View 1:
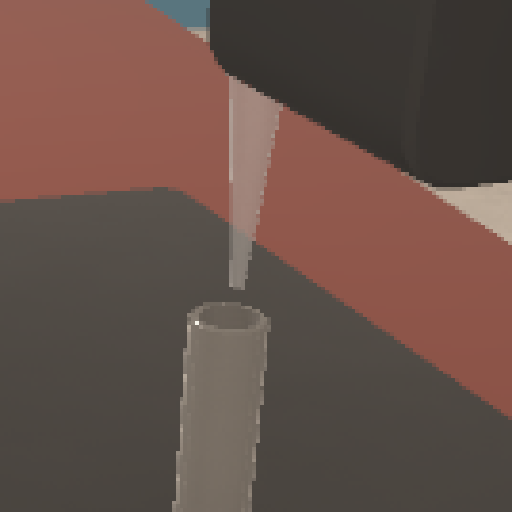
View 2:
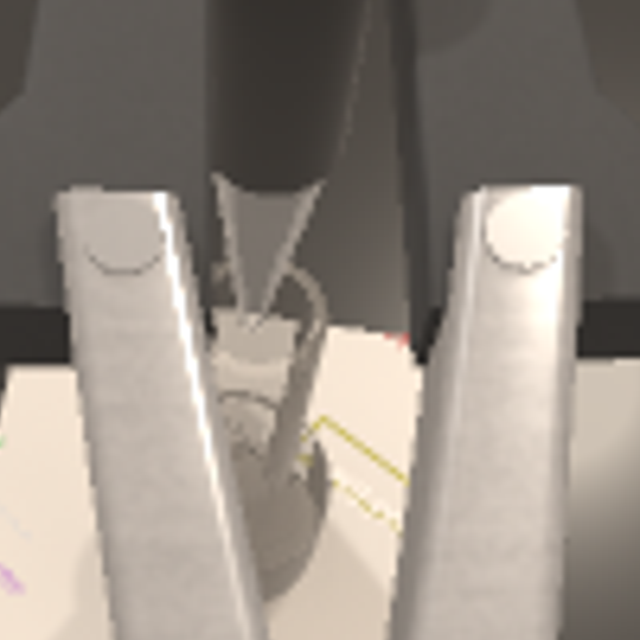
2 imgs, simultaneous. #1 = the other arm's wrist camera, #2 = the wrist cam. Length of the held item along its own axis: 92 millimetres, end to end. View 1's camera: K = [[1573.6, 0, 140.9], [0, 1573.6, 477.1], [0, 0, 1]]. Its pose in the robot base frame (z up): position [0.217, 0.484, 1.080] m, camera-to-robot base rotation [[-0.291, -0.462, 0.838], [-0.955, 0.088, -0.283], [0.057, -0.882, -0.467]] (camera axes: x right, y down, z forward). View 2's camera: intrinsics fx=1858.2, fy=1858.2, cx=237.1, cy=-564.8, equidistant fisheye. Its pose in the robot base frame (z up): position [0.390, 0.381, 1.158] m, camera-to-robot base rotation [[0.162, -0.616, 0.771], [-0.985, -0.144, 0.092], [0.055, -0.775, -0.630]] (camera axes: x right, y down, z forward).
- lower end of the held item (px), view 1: (237, 286)
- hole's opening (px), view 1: (229, 316)
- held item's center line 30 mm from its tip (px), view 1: (252, 127)
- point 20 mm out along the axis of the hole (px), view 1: (238, 214)
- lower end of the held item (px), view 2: (251, 321)
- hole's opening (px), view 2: (258, 314)
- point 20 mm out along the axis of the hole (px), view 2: (271, 234)
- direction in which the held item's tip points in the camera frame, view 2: [-0.04, 0.75, 0.66]
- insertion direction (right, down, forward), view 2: [-0.05, 0.77, 0.63]
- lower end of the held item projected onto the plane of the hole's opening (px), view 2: (247, 349)
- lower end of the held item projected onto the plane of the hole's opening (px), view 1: (234, 326)

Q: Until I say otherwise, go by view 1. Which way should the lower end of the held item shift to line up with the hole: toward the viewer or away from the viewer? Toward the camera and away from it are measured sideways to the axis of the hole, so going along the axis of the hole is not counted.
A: away

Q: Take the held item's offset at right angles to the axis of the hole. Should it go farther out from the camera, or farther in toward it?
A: Farther out from the camera, 4.3 mm.

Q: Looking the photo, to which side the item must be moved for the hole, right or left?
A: Left

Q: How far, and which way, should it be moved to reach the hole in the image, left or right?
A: 1.1 mm left
